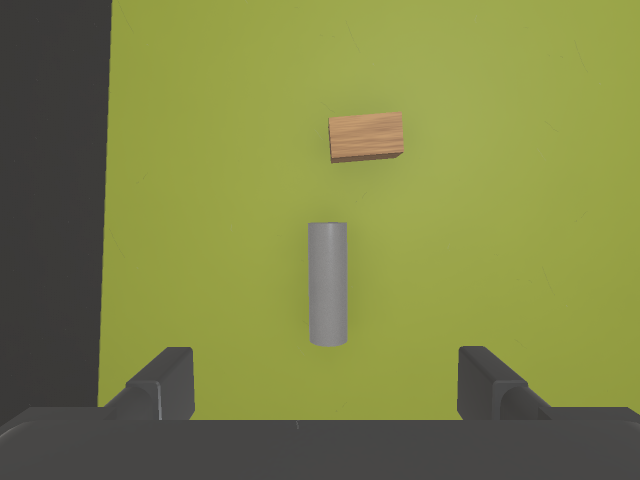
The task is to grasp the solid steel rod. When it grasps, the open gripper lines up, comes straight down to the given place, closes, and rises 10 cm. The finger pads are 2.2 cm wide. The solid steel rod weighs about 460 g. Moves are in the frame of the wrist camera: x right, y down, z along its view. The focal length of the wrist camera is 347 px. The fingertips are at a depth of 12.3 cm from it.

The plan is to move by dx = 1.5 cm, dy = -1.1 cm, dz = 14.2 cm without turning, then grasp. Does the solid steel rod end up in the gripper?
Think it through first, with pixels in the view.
Open fingertips: [280, 291] and [402, 290]
Their height above the table: 1.1 cm
Way in: clear.
The fingers overlap it by 1.8 cm from their tips.
Width at the pads: 2.8 cm
Once gripped, the pads press on it head-on.
Weight: about 460 g
Center of mass: [327, 281], 0.8 cm horizontally from the middle of where it's gripped
The pads can hold that.
Answer: Yes

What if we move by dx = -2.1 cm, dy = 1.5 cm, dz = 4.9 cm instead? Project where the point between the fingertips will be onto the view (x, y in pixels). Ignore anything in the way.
[280, 369]

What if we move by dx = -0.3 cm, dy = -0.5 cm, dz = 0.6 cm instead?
[318, 358]

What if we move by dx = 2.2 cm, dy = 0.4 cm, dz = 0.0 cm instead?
[386, 390]

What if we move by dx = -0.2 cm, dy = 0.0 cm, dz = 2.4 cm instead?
[318, 357]
